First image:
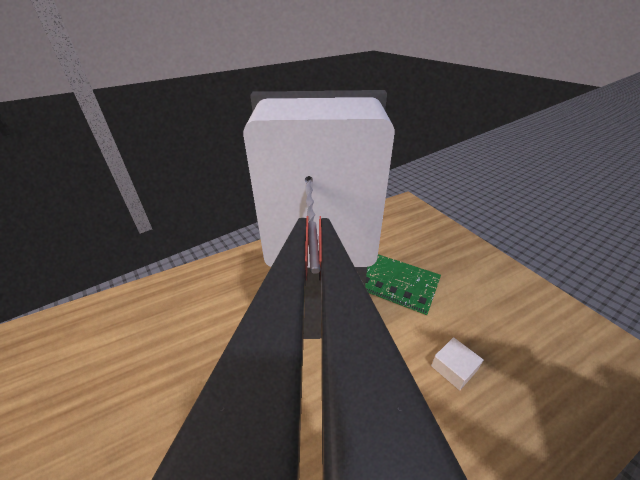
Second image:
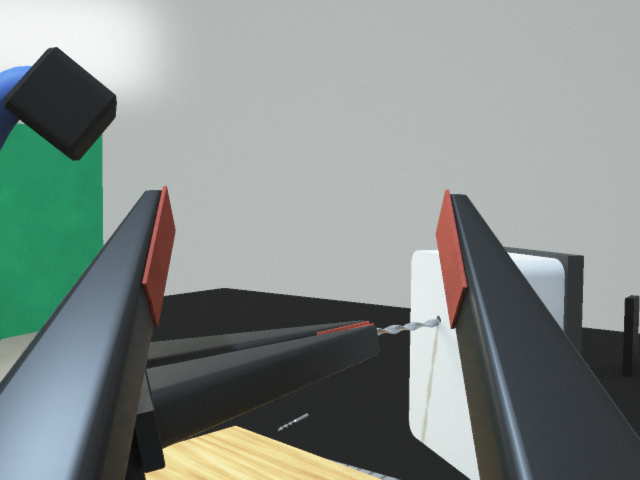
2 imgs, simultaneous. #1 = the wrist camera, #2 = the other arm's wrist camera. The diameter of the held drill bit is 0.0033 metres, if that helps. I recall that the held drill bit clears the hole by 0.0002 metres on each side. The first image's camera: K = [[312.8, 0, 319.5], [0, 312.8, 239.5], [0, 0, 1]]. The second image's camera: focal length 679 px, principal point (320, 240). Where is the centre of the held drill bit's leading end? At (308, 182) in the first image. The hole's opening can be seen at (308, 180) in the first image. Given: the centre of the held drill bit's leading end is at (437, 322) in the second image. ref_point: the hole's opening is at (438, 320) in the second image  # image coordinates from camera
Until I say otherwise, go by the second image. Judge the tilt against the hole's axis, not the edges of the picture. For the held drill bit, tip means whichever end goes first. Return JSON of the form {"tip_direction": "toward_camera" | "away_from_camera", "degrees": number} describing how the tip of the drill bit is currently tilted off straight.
{"tip_direction": "away_from_camera", "degrees": 3}
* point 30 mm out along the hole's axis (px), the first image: (306, 219)
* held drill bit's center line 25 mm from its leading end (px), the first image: (311, 218)
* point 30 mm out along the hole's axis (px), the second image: (365, 323)
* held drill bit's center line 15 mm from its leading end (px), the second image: (403, 328)
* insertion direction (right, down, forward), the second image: [0.95, -0.01, 0.30]
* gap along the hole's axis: 0.2 mm
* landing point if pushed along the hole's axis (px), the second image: (438, 322)
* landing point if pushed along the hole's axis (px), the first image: (308, 181)
